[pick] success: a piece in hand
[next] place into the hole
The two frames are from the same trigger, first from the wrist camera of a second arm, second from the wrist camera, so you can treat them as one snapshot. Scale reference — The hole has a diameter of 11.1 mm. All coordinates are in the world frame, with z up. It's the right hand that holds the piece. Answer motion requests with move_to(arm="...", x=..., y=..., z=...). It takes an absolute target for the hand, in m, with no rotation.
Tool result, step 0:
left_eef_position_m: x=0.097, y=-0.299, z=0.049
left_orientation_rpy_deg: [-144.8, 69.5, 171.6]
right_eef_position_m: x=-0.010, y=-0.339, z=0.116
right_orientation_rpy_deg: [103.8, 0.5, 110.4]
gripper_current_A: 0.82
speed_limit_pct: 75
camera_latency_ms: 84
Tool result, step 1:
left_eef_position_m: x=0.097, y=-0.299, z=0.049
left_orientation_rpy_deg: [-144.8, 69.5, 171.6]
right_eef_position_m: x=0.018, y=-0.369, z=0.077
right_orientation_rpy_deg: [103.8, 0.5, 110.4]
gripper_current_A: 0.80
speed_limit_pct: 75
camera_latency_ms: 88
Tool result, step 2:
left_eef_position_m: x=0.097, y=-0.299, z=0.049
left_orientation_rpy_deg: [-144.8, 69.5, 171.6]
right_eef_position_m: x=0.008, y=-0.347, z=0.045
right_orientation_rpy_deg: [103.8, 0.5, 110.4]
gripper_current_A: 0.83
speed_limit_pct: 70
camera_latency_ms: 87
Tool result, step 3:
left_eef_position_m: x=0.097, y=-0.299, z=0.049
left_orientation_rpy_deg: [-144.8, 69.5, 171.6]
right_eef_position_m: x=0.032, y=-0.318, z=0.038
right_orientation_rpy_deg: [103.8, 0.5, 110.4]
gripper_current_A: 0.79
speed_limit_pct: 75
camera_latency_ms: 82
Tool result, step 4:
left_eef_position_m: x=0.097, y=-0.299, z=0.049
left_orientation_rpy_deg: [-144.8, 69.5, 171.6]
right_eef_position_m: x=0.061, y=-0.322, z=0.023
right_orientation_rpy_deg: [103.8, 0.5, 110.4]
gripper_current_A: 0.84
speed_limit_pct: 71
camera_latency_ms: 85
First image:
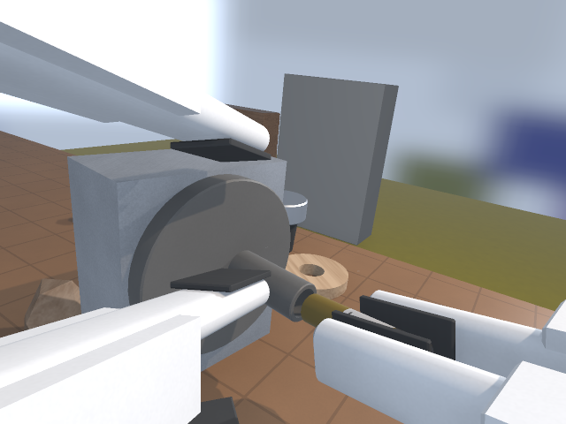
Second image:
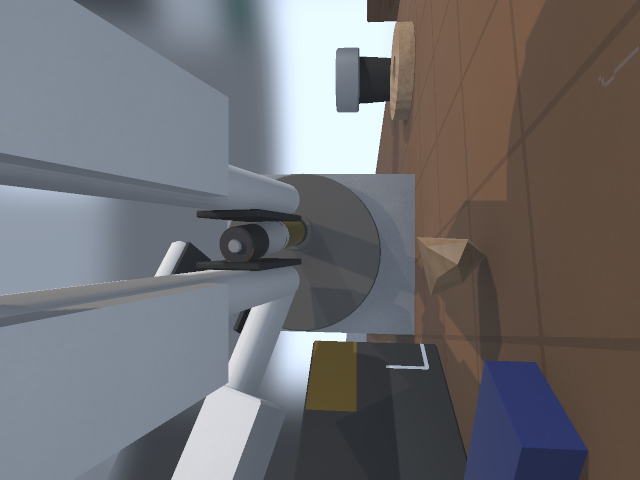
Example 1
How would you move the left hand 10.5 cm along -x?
move_to(arm="left", x=-0.008, y=-0.299, z=0.049)
